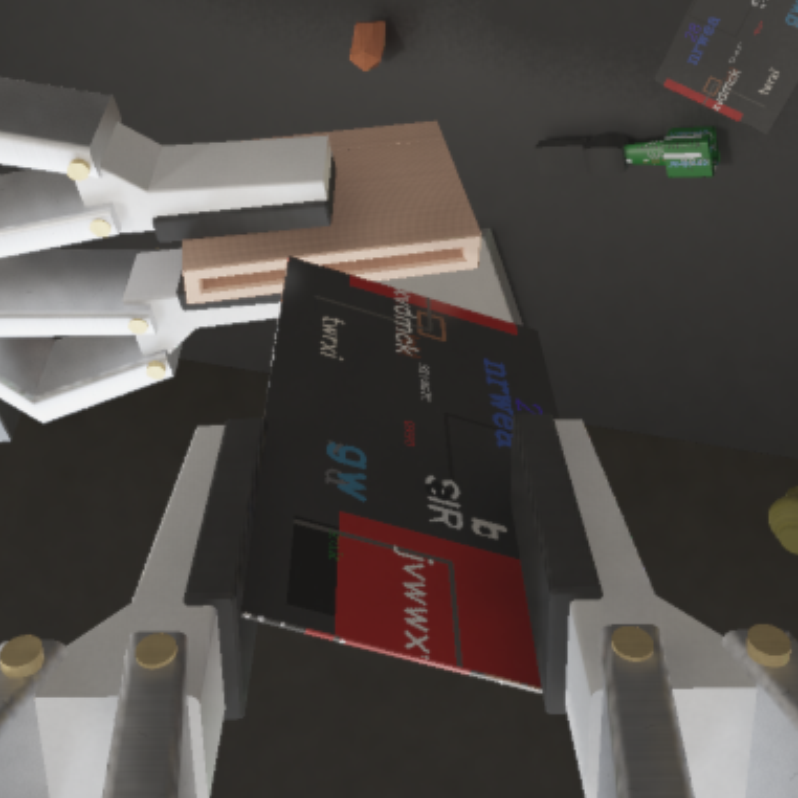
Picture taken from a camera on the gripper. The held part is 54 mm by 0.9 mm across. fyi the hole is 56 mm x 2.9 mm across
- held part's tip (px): (414, 294)
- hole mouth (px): (335, 269)
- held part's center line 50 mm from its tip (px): (425, 467)
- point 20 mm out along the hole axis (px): (350, 339)
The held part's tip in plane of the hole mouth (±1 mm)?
no
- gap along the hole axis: 11.0 mm
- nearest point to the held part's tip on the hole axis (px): (343, 306)
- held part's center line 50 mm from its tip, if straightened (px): (475, 506)
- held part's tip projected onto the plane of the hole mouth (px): (403, 258)
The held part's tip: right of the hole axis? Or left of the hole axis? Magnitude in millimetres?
right, 14.5 mm
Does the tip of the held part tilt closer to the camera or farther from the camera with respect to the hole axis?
farther
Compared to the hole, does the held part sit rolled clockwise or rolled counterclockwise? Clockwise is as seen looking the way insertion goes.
clockwise
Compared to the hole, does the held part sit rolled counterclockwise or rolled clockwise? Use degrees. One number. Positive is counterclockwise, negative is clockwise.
-21
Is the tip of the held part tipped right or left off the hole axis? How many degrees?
right, 7 deg
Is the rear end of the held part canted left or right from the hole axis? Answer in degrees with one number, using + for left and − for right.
7
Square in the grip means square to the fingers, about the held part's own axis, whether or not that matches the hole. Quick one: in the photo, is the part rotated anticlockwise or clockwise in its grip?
It's rotated clockwise in its grip.
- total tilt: 15 deg
